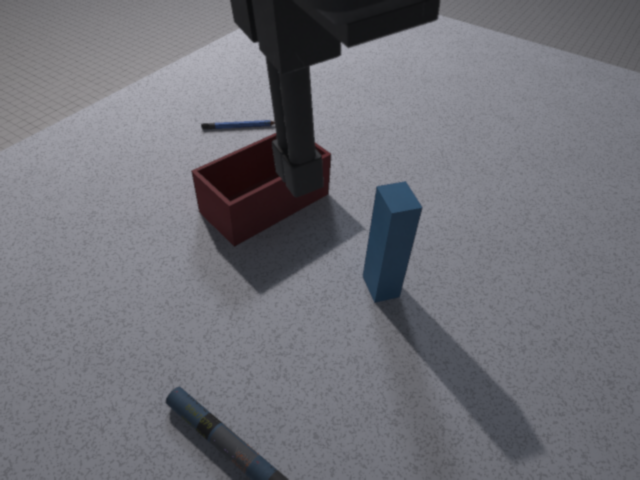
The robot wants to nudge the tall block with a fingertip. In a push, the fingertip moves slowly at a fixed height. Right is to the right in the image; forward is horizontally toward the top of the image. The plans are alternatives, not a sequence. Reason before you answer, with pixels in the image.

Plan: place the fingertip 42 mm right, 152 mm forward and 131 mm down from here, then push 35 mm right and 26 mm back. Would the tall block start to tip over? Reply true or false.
Center of mass: [389, 245]
Path: [353, 186] to [397, 208]
The push is 102 mm up, and the edge of the base is 21 mm past the center of mass.
Tipping takes table friction over about 0.2, and most tables have more.
Answer: true

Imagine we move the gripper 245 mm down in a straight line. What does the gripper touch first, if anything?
Path of the gripper's tip: [299, 178] to [296, 418]
Height above the table: 234 mm to -11 mm
After 234 mm, a finger hits the table at [294, 426].
Answer: The table

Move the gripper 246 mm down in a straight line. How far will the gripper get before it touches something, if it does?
Path of the gripper's tip: [299, 178] to [296, 419]
Height above the table: 234 mm to -12 mm
After 234 mm, a finger hits the table at [294, 426].
Answer: About 234 mm
